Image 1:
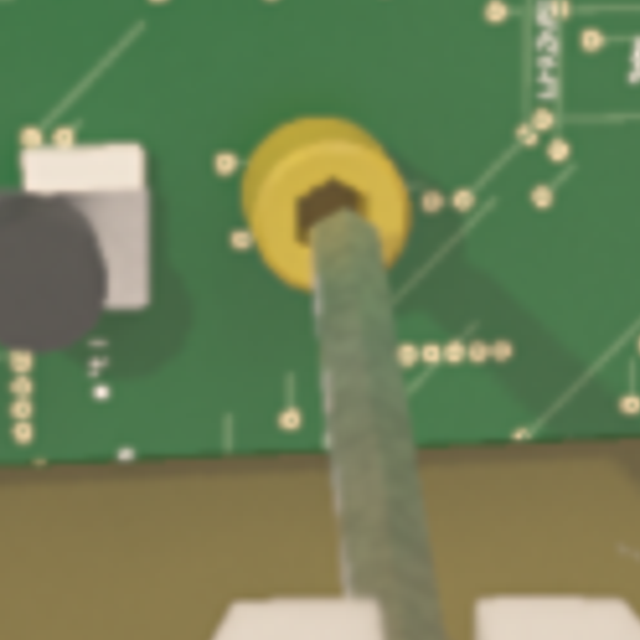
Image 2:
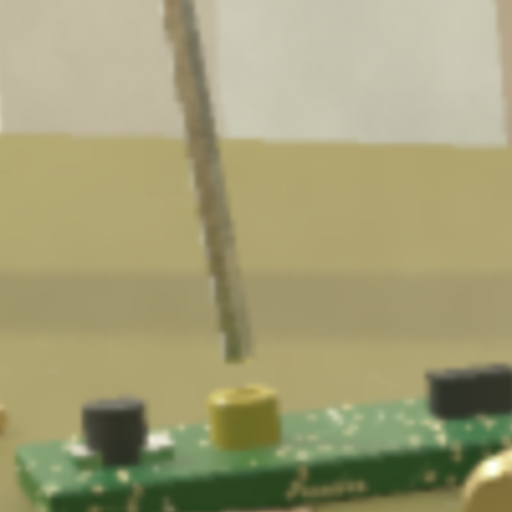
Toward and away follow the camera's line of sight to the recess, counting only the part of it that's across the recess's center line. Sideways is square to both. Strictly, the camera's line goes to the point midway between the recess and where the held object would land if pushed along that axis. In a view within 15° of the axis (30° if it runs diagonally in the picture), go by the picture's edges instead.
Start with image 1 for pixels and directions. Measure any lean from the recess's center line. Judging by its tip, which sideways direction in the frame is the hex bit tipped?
Right

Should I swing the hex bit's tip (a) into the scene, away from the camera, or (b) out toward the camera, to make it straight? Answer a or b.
a

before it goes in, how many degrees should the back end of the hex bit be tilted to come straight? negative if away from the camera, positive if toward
+2°

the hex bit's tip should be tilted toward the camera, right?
no
